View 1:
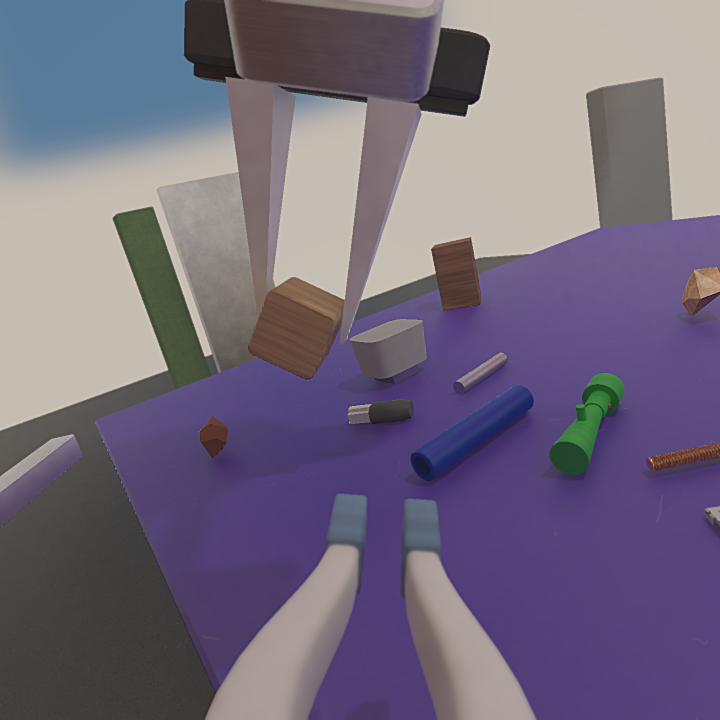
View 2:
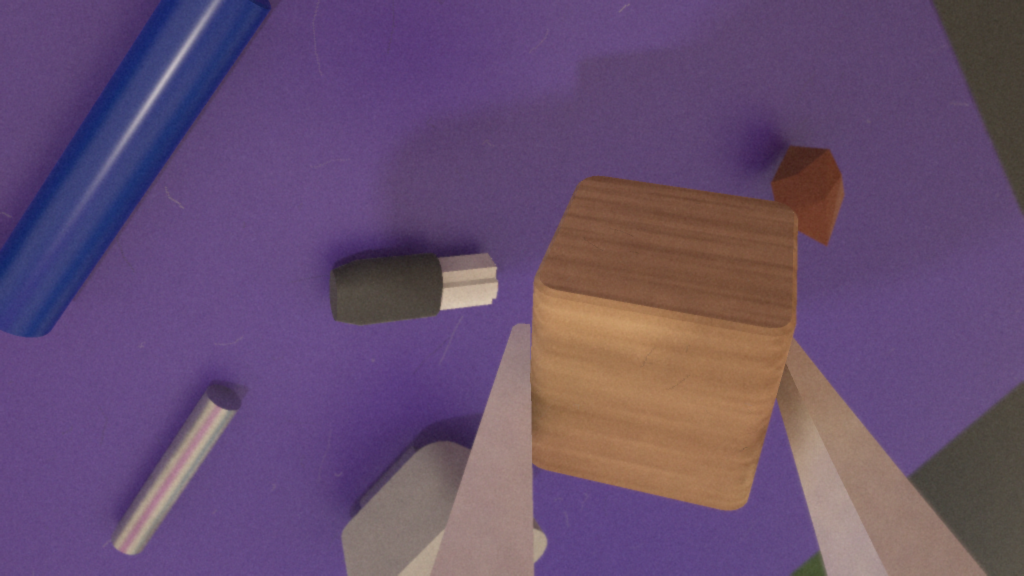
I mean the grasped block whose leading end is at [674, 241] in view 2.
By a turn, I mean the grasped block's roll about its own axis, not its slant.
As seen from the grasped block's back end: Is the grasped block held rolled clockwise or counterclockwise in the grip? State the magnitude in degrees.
counterclockwise, 15 degrees
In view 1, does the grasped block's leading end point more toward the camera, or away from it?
toward
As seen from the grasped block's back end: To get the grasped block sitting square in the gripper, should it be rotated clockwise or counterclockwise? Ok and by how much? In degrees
clockwise, 15 degrees
